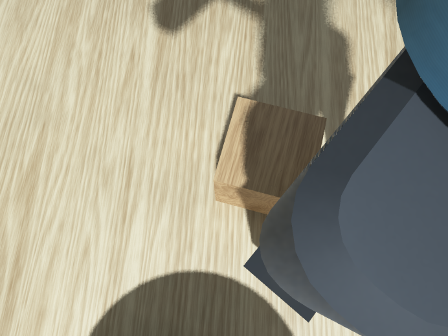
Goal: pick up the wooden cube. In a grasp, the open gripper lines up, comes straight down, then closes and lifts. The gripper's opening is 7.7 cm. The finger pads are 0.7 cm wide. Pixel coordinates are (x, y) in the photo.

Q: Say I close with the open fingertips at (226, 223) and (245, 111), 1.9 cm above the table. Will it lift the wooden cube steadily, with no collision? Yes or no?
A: Yes
